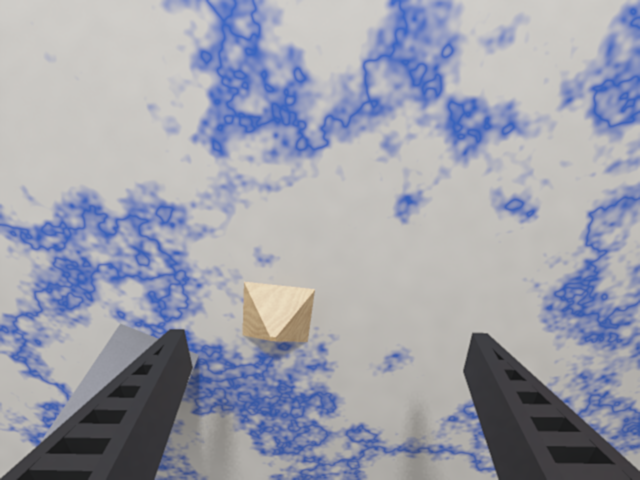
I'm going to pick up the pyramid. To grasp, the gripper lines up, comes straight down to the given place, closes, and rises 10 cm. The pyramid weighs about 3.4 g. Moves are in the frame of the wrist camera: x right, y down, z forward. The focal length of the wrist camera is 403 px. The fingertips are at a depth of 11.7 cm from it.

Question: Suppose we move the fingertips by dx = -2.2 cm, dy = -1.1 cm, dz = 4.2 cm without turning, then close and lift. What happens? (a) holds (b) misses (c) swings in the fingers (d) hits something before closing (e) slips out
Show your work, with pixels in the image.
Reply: Open fingertips: (166, 292) and (371, 294)
Their height above the table: 1.4 cm
Way in: clear.
Between the pads: nothing. They close 1.0 cm to the side of it.
Answer: b
